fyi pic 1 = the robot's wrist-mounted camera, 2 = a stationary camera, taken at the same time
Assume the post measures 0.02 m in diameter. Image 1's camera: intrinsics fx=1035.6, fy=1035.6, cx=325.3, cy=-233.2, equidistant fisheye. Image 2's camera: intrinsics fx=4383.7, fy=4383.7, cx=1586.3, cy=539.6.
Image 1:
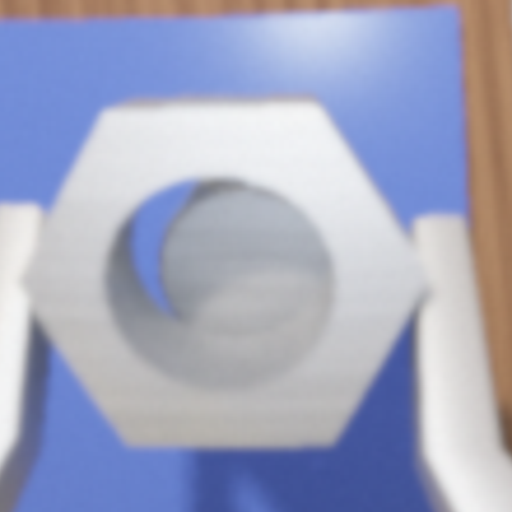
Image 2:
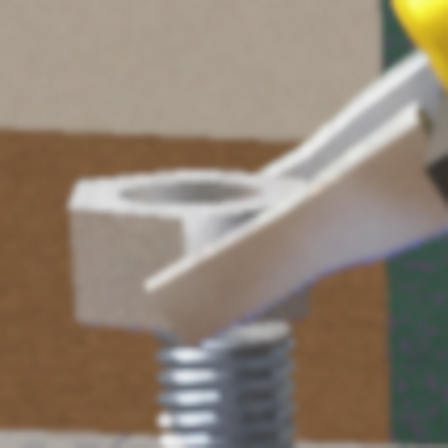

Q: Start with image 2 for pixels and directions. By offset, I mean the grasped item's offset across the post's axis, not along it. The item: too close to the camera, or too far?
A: Too close

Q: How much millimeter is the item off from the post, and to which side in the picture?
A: 3.9 mm to the left

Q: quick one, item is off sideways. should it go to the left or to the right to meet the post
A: to the right
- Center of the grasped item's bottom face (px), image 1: (231, 245)
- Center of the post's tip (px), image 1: (245, 271)
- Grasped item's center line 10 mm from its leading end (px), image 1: (224, 267)
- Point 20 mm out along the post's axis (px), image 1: (230, 326)
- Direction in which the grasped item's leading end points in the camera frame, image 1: [-0.02, 0.24, 0.97]
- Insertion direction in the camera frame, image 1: [-0.01, 0.23, 0.97]
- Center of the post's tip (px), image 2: (224, 328)
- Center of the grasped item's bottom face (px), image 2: (196, 307)
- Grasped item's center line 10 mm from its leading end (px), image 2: (192, 240)
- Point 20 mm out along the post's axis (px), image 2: (220, 195)
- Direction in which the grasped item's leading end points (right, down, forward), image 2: [-0.03, 0.97, 0.26]
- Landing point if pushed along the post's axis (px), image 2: (196, 330)
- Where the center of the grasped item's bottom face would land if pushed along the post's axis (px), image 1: (234, 237)

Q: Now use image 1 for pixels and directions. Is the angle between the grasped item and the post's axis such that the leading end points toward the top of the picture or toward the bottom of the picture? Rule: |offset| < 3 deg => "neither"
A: neither

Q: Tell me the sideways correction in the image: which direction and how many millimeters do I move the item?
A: Right, 1.1 mm

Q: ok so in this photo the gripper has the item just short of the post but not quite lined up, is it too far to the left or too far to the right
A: too far to the left
